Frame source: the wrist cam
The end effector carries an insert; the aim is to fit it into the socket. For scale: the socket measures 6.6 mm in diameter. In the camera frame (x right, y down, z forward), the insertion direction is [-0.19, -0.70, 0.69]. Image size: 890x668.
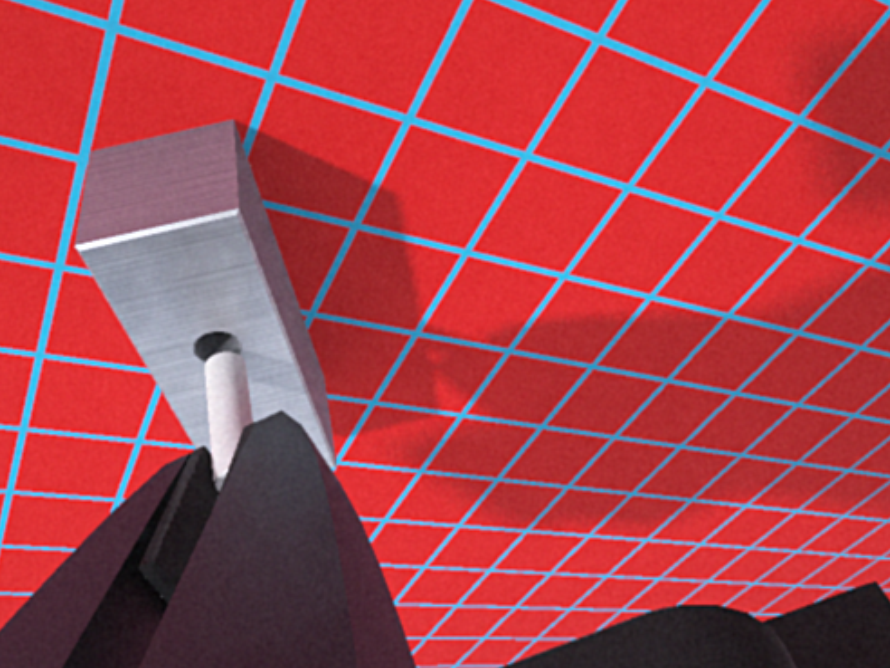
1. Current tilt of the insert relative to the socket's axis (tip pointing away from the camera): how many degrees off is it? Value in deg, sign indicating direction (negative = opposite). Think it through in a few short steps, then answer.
Tip at (225, 366)
10 mm back along its center line: (230, 415)
If it were straight, that would be at (227, 417)
The difference has a component of 1.6 px closer to the camera
At about 4.25 px/mm, that's 1.6 / 4.25 = 0.4 mm
Its rear end leans asin(0.4 / 10) = 2° that way, so its tip points farther from the camera
Answer: 2

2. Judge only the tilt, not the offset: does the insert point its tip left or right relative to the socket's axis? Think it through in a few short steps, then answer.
Tip at (225, 366)
10 mm back along its center line: (230, 415)
If it were straight, that would be at (227, 417)
The difference has a component of 3.4 px right
At about 7.0 px/mm, that's 3.4 / 7.0 = 0.5 mm
Its rear end leans asin(0.5 / 10) = 3° that way, so its tip points left
Answer: Left

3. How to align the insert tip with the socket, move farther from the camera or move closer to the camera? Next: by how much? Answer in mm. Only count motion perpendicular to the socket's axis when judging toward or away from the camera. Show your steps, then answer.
Tip at (225, 366), socket at (217, 347)
Gap along the axis ≈ 1.5 mm
Pushed straight in, it lands at (225, 359)
Its miss has a component of 11.4 px farther from the camera
Scale that way ≈ 4.36 px/mm
Offset = 11.4 / 4.36 = 2.6 mm
Answer: 2.6 mm closer
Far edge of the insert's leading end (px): (226, 379)
